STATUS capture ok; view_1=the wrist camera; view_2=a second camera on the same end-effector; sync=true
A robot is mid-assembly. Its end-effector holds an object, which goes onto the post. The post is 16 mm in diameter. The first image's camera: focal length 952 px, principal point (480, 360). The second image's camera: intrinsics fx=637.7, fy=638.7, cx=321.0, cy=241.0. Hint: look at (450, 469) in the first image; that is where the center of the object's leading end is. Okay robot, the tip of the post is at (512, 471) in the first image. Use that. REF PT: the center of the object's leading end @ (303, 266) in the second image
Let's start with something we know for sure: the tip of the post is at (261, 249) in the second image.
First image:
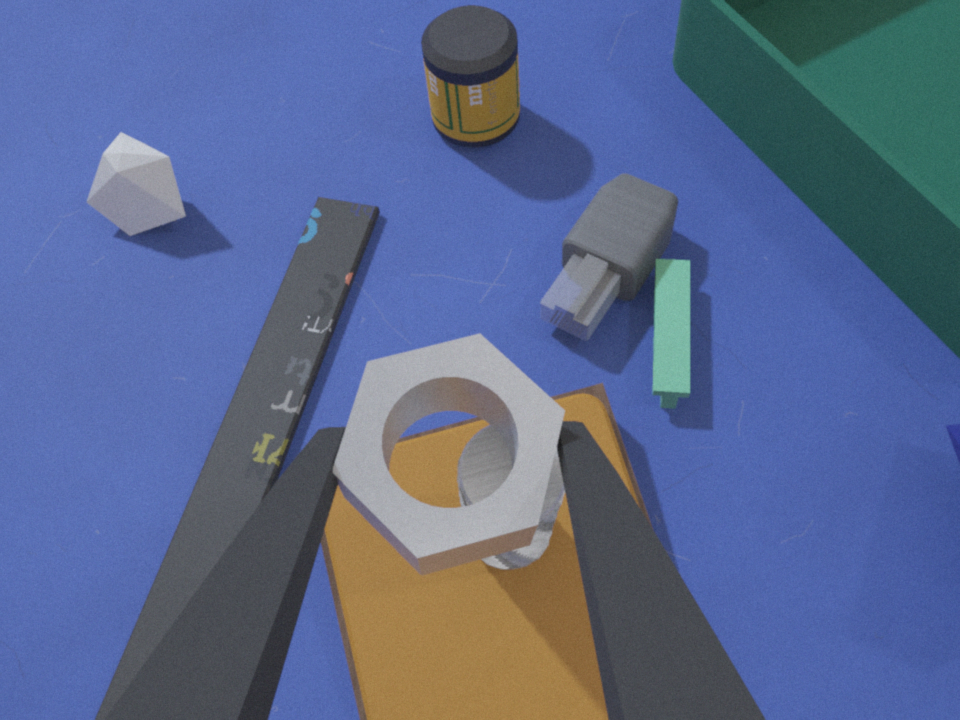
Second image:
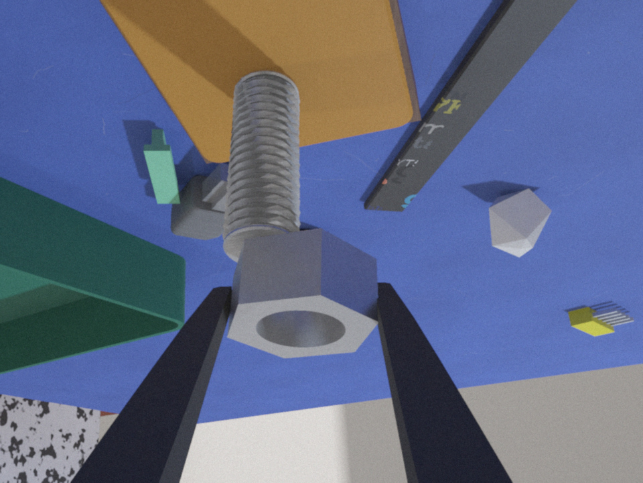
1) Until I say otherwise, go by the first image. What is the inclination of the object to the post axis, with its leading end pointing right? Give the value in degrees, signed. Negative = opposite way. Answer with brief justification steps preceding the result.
Leading end at (450, 469)
10 mm back along its center line: (450, 448)
If it were straight, that would be at (447, 450)
The difference has a component of 2.8 px right
At about 7.92 px/mm, that's 2.8 / 7.92 = 0.4 mm
Its rear end leans asin(0.4 / 10) = 2° that way, so its leading end points left
=> -2
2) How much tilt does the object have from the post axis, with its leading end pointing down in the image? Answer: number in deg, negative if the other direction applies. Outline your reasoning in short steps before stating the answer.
Leading end at (450, 469)
10 mm back along its center line: (450, 448)
If it were straight, that would be at (447, 450)
The difference has a component of 1.8 px up in the image
At about 7.7 px/mm, that's 1.8 / 7.7 = 0.2 mm
Its rear end leans asin(0.2 / 10) = 1° that way, so its leading end points down in the image
=> 1
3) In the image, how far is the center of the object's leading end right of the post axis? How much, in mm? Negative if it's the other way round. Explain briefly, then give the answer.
Leading end at (450, 469), post at (512, 471)
Gap along the axis ≈ 4.6 mm
Pushed straight on, it lands at (452, 477)
Its miss has a component of 60.5 px left
Scale that way ≈ 7.11 px/mm
Offset = 60.5 / 7.11 = 8.5 mm
=> -8.5
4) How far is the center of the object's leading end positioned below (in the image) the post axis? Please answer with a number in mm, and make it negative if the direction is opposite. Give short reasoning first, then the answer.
Leading end at (450, 469), post at (512, 471)
Gap along the axis ≈ 4.6 mm
Pushed straight on, it lands at (452, 477)
Its miss has a component of 5.7 px down in the image
Scale that way ≈ 6.97 px/mm
Offset = 5.7 / 6.97 = 0.8 mm
=> 0.8
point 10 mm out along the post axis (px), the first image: (514, 453)
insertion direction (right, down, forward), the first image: [0.01, 0.34, 0.94]
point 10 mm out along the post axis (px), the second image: (259, 293)
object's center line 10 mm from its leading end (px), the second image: (301, 312)
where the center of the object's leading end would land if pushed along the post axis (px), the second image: (302, 246)
